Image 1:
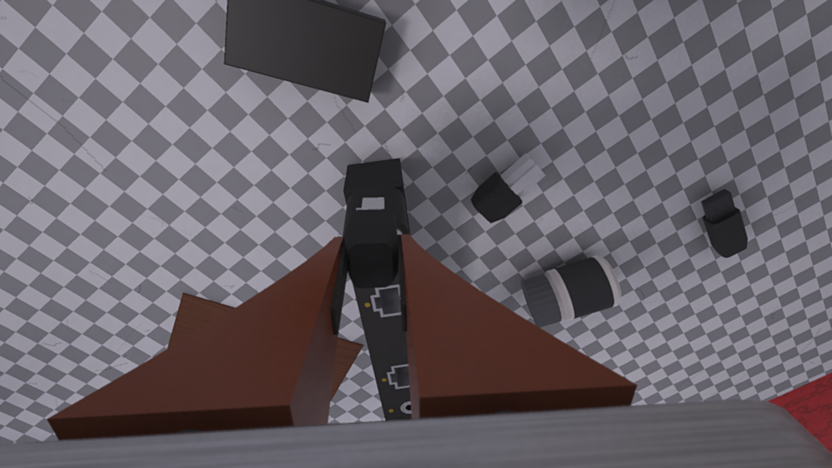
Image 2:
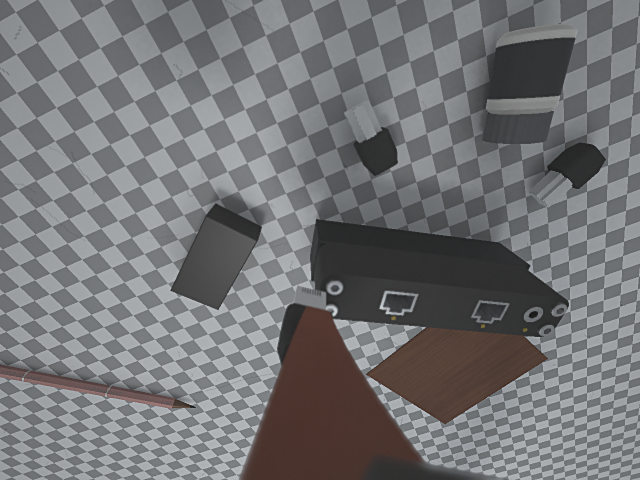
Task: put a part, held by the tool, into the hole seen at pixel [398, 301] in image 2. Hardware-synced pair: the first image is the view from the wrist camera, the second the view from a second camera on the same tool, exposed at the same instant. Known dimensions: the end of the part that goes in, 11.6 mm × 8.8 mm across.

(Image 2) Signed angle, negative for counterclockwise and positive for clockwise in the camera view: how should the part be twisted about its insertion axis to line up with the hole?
-6°
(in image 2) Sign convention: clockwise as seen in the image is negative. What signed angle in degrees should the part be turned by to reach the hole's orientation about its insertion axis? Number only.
6
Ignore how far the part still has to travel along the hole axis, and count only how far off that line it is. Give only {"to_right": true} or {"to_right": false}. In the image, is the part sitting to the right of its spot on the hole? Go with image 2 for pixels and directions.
{"to_right": false}
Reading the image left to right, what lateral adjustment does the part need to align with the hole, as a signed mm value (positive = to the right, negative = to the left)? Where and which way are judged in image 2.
+34.5 mm
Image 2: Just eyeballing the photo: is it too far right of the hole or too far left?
It's too far left.
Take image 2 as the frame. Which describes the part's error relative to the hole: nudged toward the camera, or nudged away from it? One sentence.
It's nudged toward the camera.
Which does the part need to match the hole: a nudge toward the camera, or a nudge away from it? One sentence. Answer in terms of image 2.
It needs a nudge away from the camera.
